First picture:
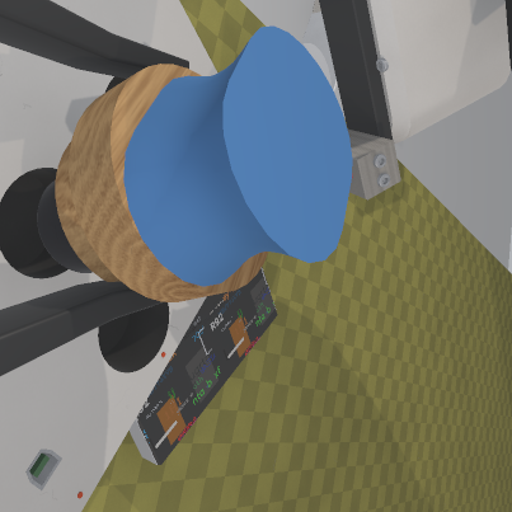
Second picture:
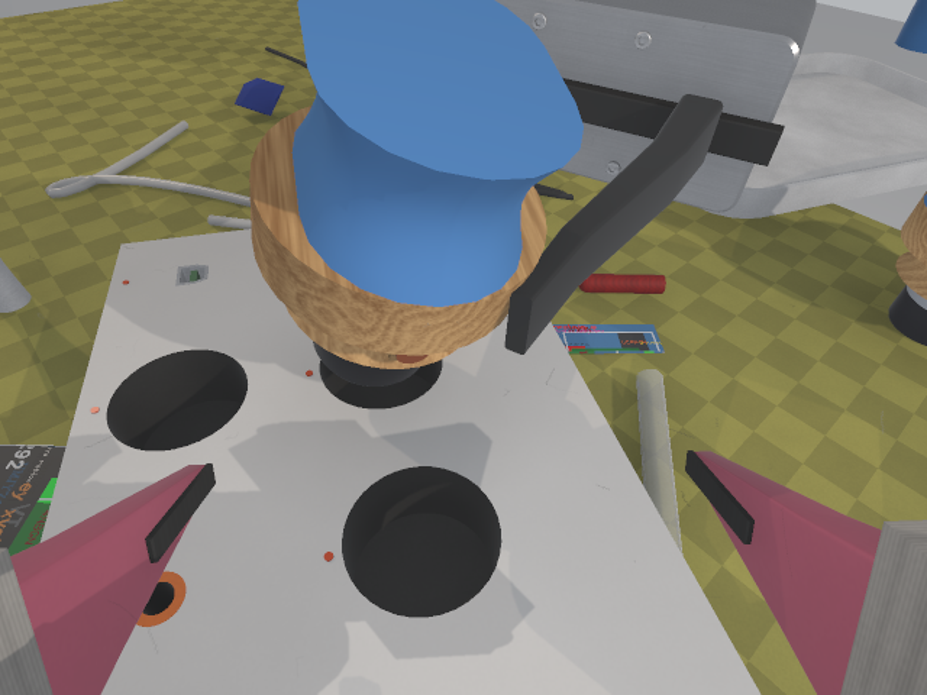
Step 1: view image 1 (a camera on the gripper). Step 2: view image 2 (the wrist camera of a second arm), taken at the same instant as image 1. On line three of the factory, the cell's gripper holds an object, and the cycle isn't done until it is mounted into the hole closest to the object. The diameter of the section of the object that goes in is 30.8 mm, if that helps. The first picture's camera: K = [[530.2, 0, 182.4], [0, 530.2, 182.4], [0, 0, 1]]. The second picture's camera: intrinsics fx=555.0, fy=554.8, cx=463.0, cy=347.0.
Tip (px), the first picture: [79, 224]
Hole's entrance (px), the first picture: [47, 222]
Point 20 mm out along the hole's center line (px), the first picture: [85, 226]
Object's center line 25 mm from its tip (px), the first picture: [132, 202]
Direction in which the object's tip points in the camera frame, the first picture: [-0.72, 0.29, 0.63]
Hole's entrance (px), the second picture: [381, 361]
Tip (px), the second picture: [370, 339]
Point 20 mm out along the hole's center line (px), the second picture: [376, 308]
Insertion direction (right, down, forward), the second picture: [-0.03, 0.71, 0.71]
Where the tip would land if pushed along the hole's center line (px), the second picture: [374, 369]
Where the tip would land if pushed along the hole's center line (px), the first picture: [57, 222]

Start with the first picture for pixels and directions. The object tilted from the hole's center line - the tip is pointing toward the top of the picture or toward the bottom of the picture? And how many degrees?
16.9° down

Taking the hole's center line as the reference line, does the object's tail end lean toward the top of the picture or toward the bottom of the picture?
Up

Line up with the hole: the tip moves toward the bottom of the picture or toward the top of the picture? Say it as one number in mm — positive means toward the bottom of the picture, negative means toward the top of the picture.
+0.5

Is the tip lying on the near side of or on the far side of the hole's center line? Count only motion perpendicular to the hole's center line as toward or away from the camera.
Far side
